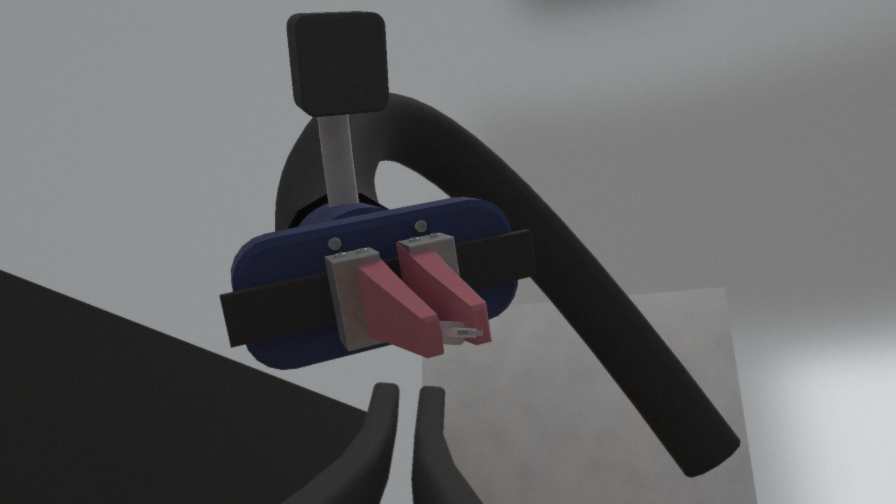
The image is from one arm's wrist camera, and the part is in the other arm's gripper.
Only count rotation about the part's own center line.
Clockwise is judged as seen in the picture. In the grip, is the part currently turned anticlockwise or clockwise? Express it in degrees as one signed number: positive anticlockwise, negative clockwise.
-15.8
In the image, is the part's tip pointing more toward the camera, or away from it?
toward
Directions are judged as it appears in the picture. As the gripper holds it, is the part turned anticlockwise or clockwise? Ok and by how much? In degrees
clockwise, 15.8°
